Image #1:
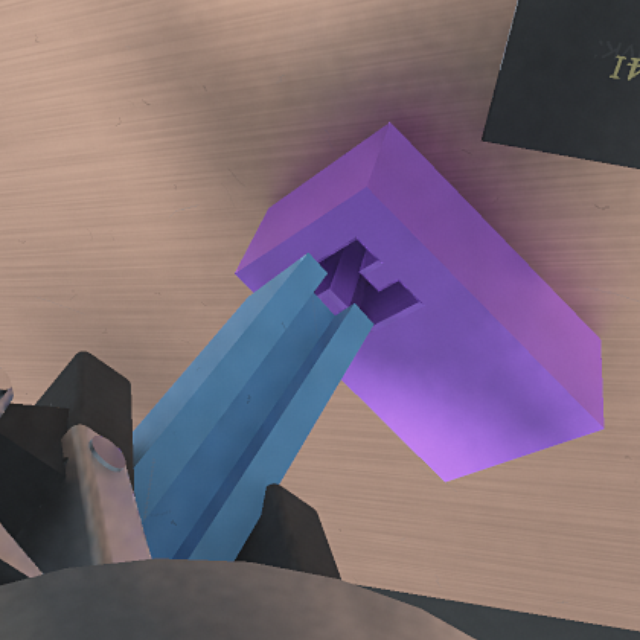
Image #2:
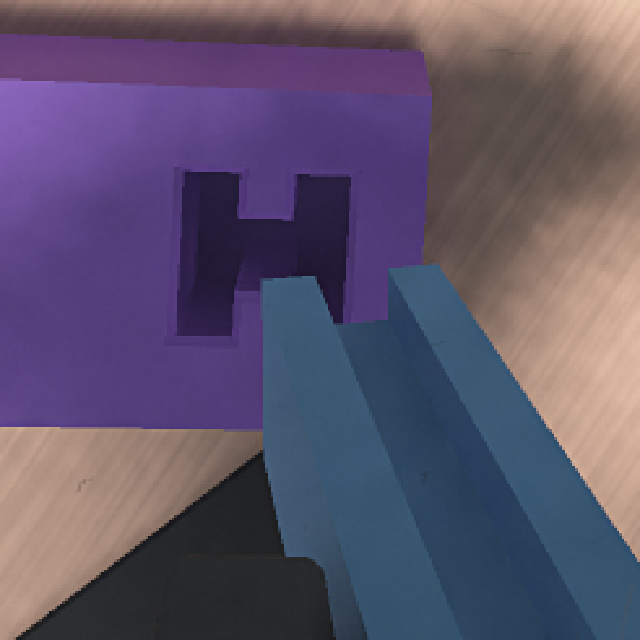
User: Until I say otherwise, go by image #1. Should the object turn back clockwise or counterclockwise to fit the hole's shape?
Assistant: clockwise

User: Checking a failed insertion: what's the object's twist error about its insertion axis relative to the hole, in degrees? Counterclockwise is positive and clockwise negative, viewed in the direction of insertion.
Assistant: 4°

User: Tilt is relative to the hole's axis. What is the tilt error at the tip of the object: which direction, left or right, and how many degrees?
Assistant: Right, 8°

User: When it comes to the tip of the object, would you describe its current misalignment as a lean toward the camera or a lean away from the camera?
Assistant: Away

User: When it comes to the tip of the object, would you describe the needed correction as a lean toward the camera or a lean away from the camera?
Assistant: Toward

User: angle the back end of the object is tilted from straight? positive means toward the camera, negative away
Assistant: +5°

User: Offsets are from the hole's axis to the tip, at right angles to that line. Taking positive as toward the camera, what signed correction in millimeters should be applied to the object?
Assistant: -8.4 mm

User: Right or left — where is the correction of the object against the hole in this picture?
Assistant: Right

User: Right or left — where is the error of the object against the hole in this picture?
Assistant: Left

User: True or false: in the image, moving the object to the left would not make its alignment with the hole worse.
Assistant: False
